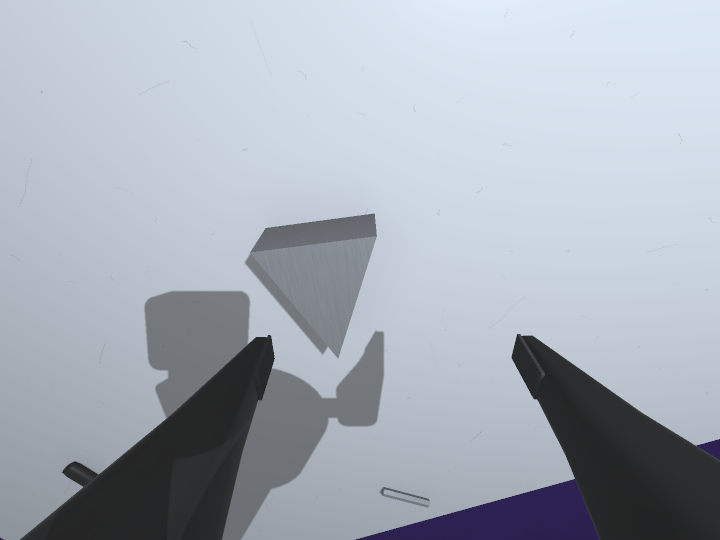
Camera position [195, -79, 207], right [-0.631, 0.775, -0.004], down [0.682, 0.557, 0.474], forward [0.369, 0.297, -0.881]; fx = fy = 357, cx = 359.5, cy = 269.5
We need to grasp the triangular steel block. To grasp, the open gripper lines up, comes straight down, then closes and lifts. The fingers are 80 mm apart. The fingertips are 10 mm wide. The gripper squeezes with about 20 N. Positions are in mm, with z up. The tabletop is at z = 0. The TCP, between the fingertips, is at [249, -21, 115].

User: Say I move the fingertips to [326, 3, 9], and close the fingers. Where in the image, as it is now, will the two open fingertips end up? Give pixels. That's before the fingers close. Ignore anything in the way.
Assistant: [275, 329] and [390, 329]

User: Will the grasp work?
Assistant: No

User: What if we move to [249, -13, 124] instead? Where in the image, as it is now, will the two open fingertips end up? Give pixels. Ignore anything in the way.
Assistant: [289, 379] and [542, 378]

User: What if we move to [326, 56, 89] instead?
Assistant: [327, 470] and [475, 470]

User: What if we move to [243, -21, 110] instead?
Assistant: [286, 326] and [524, 324]

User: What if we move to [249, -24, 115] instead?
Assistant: [263, 341] and [506, 340]
